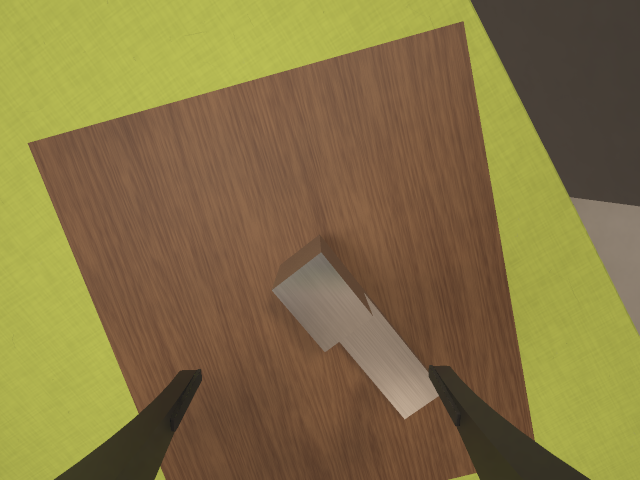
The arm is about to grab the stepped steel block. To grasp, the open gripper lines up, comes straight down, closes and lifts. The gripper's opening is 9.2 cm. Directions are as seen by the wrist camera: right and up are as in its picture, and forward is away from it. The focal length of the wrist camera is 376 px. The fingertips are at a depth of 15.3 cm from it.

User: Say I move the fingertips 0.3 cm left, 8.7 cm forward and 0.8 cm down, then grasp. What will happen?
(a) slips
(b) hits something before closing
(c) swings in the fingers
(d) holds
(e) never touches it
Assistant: e

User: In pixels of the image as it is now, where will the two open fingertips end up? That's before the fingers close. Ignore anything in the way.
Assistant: (239, 338) and (384, 336)

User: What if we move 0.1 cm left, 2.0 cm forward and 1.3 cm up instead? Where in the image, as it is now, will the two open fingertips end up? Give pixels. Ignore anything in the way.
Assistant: (213, 329) and (413, 326)

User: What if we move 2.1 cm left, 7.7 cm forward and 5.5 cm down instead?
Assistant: (206, 419) and (357, 416)

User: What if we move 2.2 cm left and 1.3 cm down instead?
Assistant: (148, 405) and (374, 401)

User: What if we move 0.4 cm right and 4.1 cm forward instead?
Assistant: (234, 345) and (412, 342)

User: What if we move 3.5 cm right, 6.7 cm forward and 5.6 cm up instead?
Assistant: (298, 237) and (455, 235)

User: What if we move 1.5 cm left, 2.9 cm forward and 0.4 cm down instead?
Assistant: (190, 360) and (380, 357)

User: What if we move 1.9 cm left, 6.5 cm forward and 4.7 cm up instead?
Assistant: (204, 253) and (364, 251)
